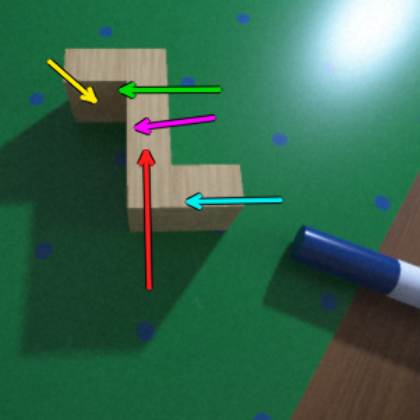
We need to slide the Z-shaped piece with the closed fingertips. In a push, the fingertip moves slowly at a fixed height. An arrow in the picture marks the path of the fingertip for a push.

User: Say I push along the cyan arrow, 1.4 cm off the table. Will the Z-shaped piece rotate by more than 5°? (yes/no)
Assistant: yes
